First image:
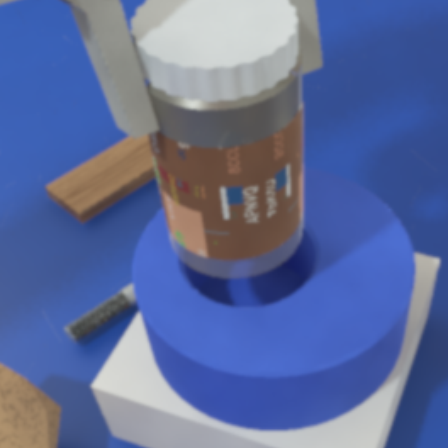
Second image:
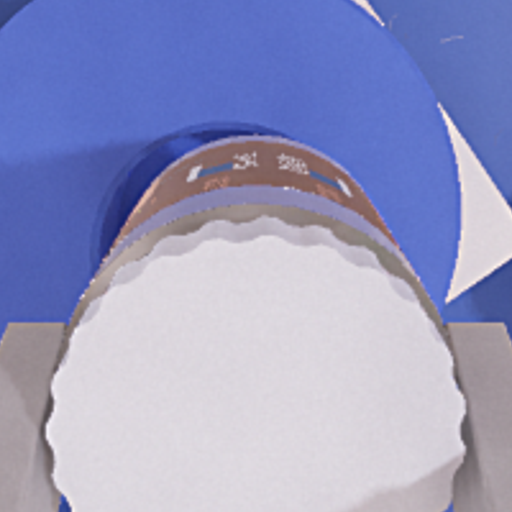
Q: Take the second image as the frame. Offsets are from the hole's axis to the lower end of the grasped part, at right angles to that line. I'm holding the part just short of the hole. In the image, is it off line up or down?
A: up
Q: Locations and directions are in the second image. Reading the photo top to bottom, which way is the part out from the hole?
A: Toward the top
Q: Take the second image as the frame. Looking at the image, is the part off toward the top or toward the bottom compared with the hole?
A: It's off toward the top of the image.
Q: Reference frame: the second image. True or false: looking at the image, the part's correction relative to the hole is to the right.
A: False
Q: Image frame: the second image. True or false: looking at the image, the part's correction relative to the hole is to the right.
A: False
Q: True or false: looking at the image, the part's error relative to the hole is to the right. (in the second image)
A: True
